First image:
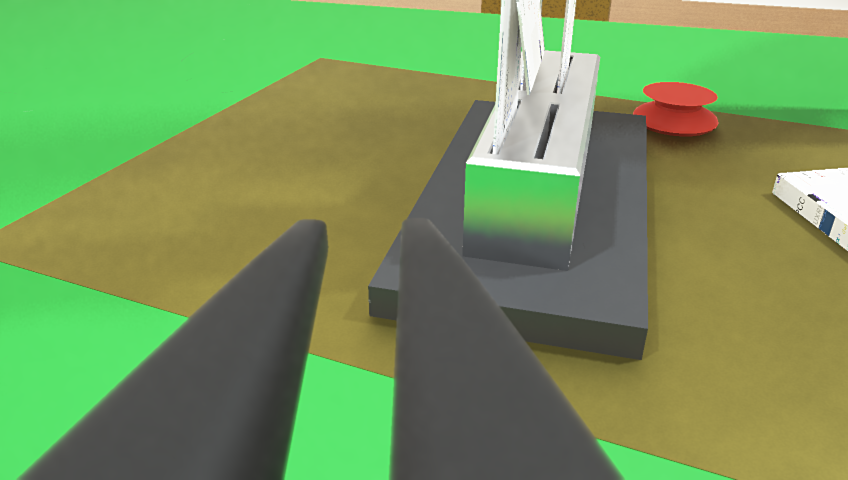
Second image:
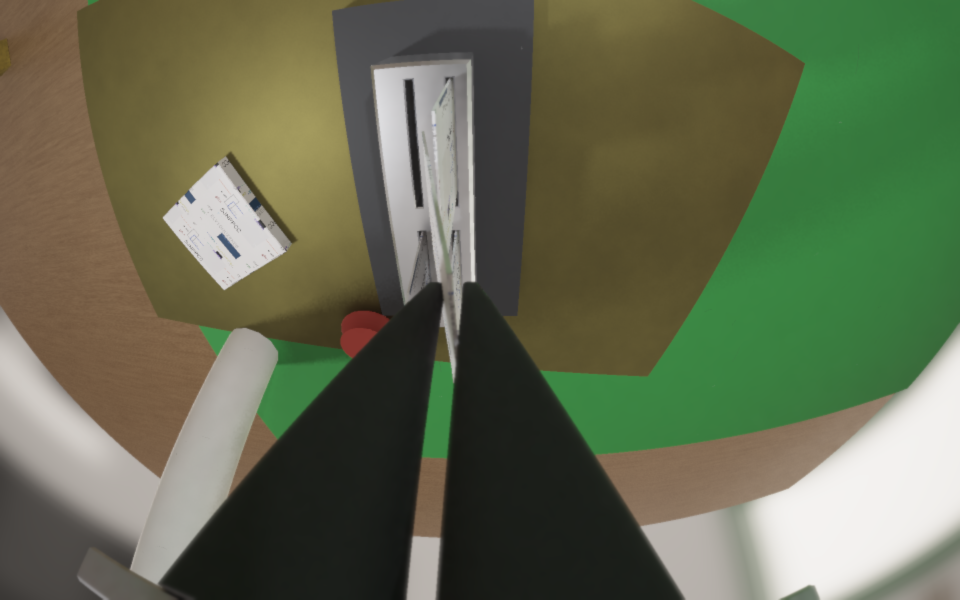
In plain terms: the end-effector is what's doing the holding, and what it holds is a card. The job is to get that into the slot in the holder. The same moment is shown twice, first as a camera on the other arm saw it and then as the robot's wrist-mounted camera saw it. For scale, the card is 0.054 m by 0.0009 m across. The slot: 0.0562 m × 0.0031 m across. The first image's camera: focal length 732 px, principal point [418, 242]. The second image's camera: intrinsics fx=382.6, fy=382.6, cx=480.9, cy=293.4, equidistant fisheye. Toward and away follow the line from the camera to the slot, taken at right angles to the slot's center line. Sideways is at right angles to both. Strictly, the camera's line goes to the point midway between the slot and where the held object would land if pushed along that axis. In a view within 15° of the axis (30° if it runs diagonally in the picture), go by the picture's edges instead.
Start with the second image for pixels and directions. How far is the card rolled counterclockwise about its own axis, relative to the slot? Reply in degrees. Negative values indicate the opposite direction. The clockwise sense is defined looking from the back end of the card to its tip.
1

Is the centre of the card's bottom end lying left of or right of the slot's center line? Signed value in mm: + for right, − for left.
12.8

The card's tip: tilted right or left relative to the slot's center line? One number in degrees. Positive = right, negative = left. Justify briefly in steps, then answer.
Tip at [429, 198]
50 mm back along its center line: [441, 275]
If it were straight, that would be at [408, 278]
The difference has a component of 29.6 px right
At about 3.59 px/mm, that's 29.6 / 3.59 = 8.2 mm
Its back end leans asin(8.2 / 50) = 9° that way, so its tip points left
Final answer: -9

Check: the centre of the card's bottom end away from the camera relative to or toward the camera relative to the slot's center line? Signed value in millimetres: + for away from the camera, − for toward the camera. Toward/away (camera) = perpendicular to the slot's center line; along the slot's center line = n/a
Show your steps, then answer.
The second image: tip at [429, 198], slot at [413, 147]
The first image: tip at [536, 71], slot at [547, 128]
Let g be the gap along the axis, d the offset away from the second image's camera, and s the offset to the right in the second image
s ≈ 12.8 mm
In the second image it looks 15.1 mm out along the axis: 0.36 g + 0.93 d - 0.11 s = 15.1
In the first image it looks 21.0 mm out along the axis: 0.93 g + 0.33 d + 0.17 s = 21.0
Solving: g = 16.2 mm, d = 11.5 mm
Final answer: 11.5

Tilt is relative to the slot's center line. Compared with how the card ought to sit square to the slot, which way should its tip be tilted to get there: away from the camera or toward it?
Toward it

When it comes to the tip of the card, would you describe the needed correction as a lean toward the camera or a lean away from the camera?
Toward

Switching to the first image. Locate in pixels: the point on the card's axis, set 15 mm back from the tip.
[532, 32]

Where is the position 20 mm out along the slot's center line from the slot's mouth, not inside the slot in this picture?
[552, 75]

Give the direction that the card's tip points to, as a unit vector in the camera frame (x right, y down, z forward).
[0.18, 0.86, 0.47]

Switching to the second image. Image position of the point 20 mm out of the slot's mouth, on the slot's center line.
[404, 165]

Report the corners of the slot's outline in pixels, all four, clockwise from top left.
[404, 80], [412, 79], [422, 207], [415, 207]

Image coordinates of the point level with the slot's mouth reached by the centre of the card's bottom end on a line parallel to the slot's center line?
[433, 181]

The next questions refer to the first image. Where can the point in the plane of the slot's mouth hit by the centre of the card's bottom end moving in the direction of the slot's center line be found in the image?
[533, 111]
